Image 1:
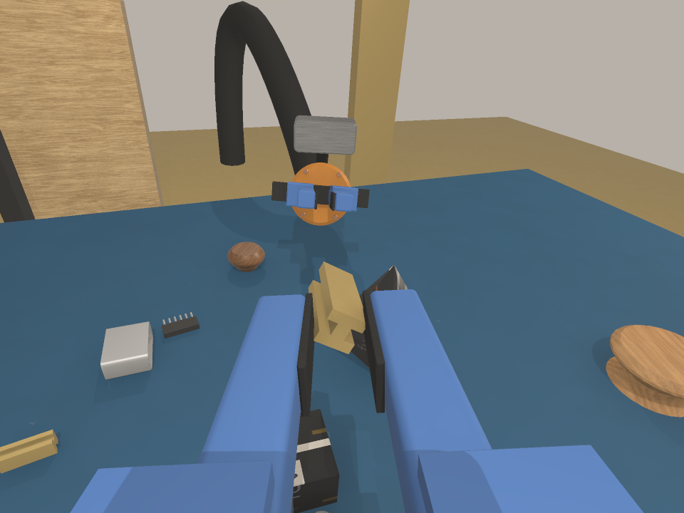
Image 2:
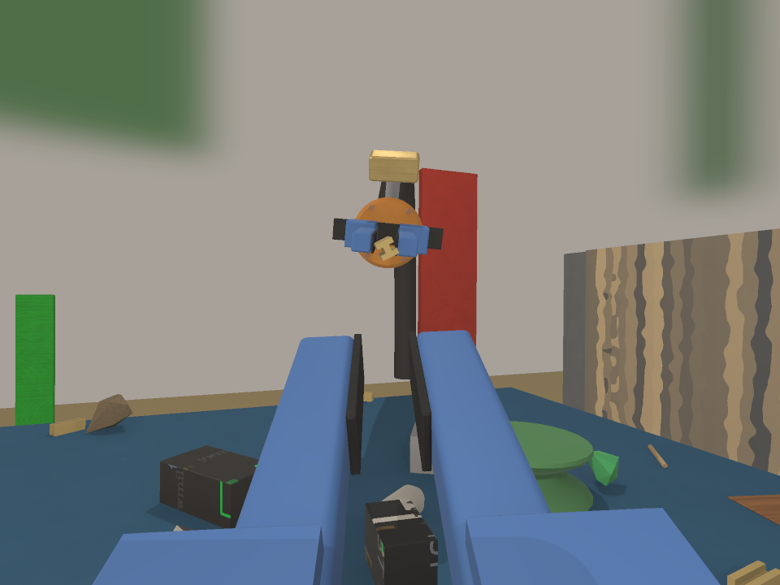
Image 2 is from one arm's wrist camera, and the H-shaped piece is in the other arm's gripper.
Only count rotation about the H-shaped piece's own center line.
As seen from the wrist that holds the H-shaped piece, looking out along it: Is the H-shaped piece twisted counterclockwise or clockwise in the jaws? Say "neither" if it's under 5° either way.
Clockwise
